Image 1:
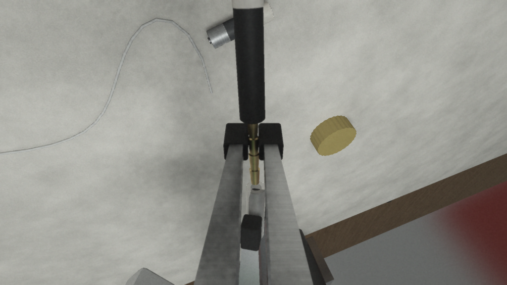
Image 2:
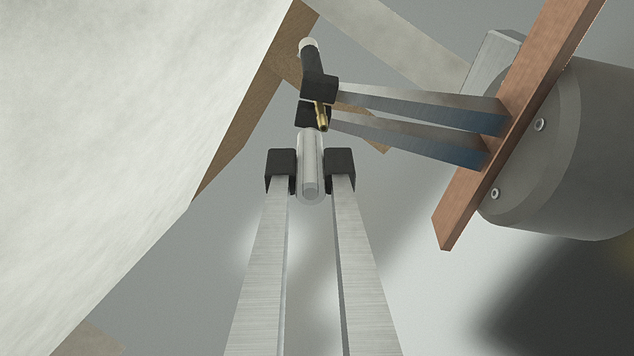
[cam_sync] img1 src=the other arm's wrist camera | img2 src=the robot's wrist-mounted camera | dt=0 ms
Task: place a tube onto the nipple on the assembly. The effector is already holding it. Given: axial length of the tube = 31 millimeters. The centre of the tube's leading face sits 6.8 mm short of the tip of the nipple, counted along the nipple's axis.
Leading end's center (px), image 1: (256, 186)
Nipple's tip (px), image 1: (255, 182)
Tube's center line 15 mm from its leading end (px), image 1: (255, 210)
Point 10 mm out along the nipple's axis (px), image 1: (255, 201)
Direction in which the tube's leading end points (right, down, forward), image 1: [0.01, -0.83, -0.55]
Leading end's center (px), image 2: (309, 137)
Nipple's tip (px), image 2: (323, 128)
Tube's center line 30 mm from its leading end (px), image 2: (310, 190)
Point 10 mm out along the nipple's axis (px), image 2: (326, 144)
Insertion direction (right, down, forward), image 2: [-0.09, -0.66, 0.75]
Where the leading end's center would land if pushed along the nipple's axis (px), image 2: (308, 127)
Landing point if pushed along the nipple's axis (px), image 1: (255, 174)
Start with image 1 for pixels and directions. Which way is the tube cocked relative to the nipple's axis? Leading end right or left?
Right
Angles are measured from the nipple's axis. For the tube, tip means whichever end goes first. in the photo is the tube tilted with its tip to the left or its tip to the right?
right
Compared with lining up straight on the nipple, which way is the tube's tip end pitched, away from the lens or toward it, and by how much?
Toward the lens, 5°
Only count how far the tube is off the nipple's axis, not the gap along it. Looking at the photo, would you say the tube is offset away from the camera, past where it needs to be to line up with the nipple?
Yes
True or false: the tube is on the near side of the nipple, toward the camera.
False
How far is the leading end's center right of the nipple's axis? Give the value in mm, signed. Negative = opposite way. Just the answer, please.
+0.3
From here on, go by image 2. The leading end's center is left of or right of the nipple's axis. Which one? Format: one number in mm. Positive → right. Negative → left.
-5.6
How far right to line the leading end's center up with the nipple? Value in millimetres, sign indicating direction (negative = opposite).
+5.6
